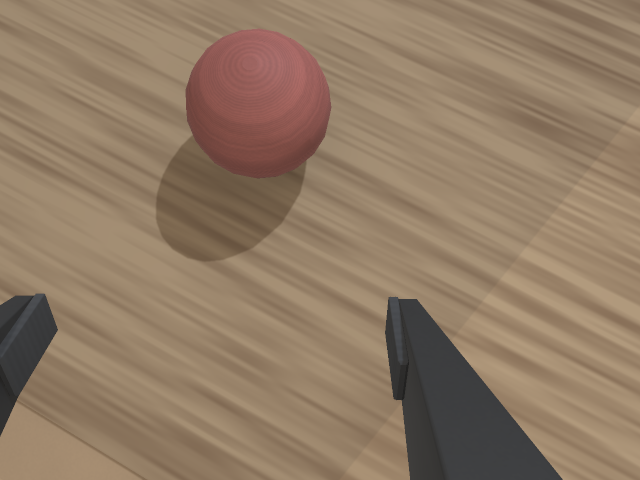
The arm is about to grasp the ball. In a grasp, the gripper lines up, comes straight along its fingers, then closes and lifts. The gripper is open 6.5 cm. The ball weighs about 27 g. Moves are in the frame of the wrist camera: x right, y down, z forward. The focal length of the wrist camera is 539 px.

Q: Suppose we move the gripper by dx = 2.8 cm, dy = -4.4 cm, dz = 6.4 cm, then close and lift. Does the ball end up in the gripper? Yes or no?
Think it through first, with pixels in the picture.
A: Open fingertips: (243, 145) and (450, 146)
Their height above the table: 1.5 cm
Way in: a finger hits the ball at (232, 155).
Answer: No
